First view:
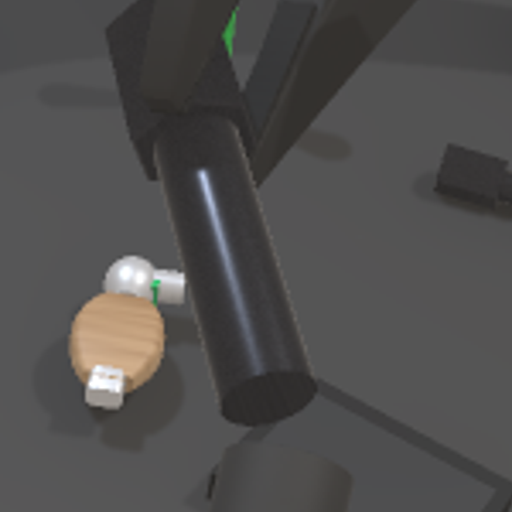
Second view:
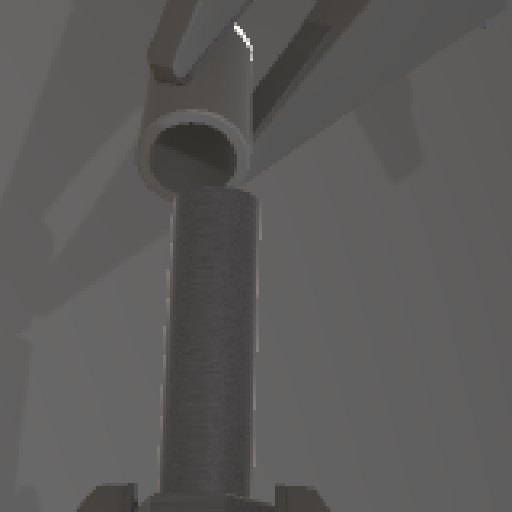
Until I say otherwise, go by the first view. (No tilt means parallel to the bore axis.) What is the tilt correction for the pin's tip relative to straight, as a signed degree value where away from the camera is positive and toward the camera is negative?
+15°
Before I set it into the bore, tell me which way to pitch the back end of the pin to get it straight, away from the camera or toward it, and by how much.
Toward the camera by 15°
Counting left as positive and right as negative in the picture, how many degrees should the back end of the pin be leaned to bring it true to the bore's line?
-26°
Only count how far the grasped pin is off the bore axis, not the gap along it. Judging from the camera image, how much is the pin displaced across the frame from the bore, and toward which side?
4.4 mm toward the left
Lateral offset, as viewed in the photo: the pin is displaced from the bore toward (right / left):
Left
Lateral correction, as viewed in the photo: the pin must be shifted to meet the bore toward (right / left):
Right
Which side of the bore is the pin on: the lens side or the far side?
the lens side
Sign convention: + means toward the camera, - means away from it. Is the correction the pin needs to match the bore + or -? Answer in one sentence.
The correction is -.
